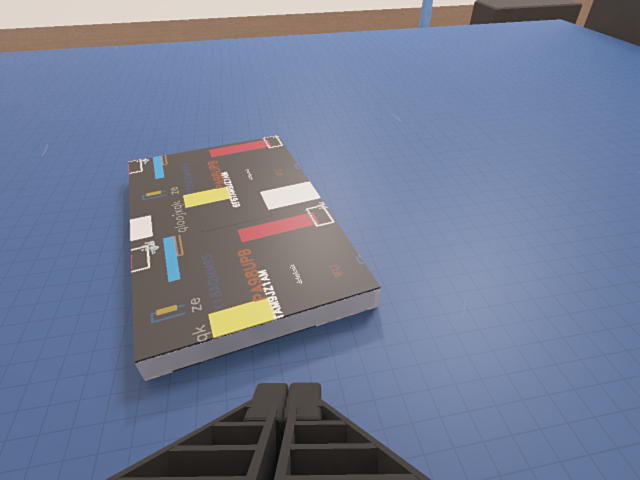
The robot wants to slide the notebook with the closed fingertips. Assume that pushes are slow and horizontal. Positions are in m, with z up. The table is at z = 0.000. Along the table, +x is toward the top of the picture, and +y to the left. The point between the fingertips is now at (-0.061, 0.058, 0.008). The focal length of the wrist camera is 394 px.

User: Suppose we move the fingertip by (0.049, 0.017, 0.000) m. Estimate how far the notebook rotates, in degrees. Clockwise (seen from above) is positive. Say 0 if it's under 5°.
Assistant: 0
